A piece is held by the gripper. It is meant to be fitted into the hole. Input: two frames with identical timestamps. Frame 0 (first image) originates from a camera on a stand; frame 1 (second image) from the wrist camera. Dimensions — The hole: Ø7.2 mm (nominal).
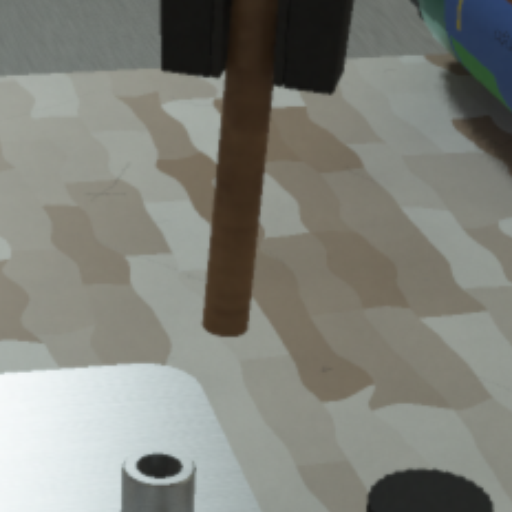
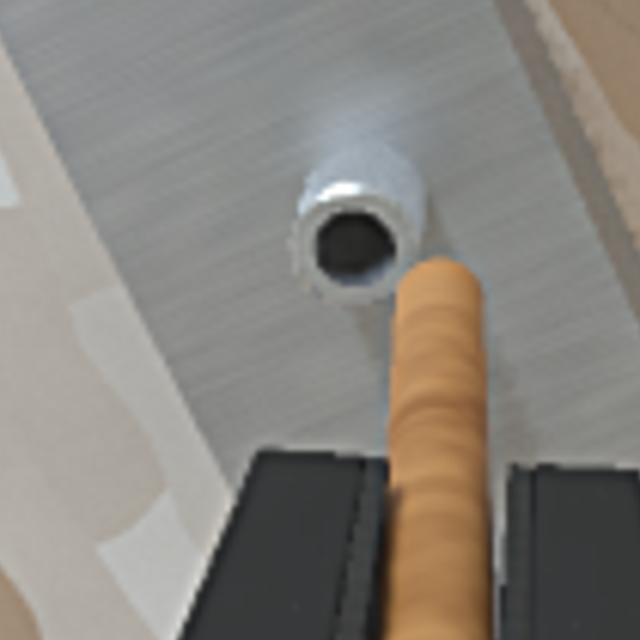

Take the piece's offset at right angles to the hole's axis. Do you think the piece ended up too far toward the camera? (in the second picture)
Yes
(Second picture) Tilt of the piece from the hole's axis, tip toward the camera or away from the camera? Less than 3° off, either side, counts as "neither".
neither
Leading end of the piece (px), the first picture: (225, 326)
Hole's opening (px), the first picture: (159, 465)
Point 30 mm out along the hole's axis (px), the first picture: (165, 290)
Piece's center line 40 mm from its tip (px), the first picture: (250, 70)
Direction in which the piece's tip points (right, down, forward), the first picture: [-0.12, 0.84, 0.53]
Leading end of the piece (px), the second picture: (439, 301)
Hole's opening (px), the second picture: (354, 249)
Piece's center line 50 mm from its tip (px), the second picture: (437, 596)
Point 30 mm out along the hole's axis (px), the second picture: (325, 377)
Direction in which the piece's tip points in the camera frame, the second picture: [-0.02, -0.32, 0.95]
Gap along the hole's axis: 23.4 mm
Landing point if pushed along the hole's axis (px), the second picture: (450, 208)
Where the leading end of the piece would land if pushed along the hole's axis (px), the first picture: (217, 460)
